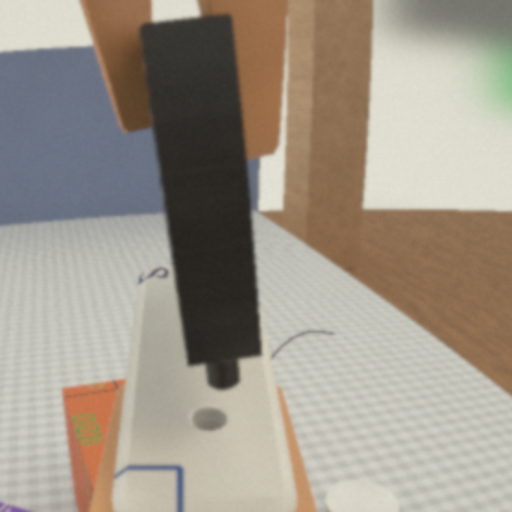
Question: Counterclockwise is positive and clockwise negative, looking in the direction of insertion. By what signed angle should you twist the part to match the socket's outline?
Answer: -5°
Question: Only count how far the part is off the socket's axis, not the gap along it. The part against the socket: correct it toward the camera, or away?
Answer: away
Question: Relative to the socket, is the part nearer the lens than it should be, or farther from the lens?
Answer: Nearer
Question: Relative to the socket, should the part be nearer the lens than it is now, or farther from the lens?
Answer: Farther
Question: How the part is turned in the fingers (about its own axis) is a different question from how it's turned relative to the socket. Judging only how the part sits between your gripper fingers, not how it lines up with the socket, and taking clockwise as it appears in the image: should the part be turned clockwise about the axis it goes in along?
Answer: No
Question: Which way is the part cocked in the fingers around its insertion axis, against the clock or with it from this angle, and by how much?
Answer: With the clock, 23°
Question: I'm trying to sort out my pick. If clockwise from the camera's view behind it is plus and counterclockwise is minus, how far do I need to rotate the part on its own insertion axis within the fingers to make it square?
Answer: -23°
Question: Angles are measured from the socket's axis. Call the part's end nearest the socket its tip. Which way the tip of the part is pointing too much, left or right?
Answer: It points too much to the right.
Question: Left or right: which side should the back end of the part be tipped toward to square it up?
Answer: Right
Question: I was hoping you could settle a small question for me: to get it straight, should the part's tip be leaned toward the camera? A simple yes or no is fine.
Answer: No
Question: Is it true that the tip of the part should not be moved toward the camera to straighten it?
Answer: Yes
